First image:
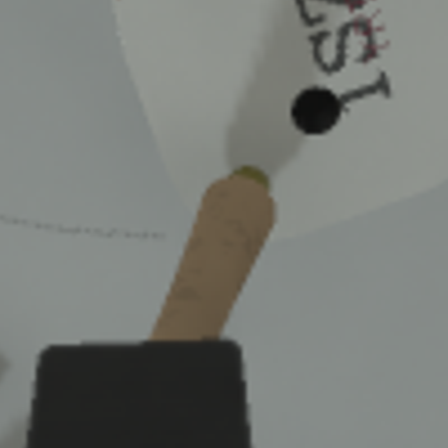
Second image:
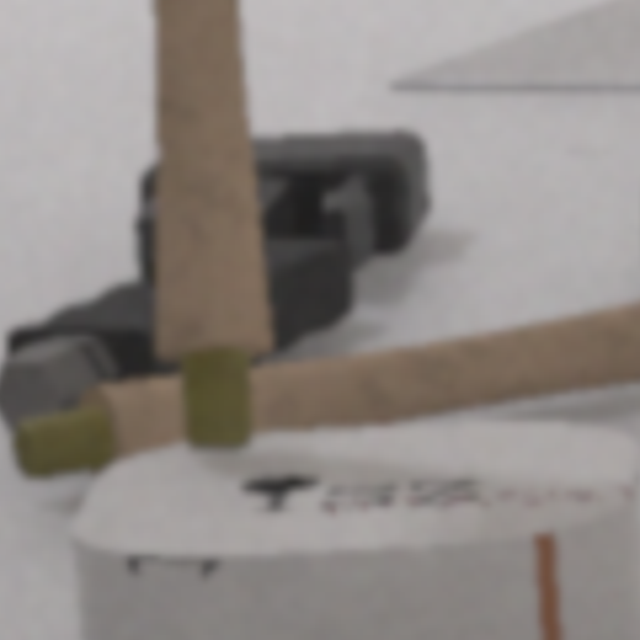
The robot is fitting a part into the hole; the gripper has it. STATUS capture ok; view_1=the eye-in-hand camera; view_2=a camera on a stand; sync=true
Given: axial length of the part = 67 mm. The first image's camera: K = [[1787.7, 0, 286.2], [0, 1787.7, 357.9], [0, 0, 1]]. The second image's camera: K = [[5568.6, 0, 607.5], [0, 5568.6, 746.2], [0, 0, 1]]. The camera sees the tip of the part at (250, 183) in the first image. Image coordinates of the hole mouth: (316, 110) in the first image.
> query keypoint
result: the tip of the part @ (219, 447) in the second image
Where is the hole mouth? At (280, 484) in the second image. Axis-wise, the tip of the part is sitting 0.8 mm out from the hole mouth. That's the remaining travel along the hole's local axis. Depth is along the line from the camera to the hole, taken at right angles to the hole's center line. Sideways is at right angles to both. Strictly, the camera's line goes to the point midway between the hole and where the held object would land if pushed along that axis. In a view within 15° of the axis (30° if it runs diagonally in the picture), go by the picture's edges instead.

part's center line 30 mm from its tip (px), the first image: (188, 328)
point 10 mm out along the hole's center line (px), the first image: (332, 141)
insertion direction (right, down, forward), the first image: [-0.14, -0.42, 0.90]
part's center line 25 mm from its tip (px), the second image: (200, 70)
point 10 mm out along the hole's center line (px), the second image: (268, 331)
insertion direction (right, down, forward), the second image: [0.06, 0.96, 0.26]
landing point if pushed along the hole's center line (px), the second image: (220, 459)
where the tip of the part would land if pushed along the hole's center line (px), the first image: (249, 180)
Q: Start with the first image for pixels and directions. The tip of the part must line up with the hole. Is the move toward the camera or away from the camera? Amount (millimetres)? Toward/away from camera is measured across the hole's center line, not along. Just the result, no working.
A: toward, 4 mm
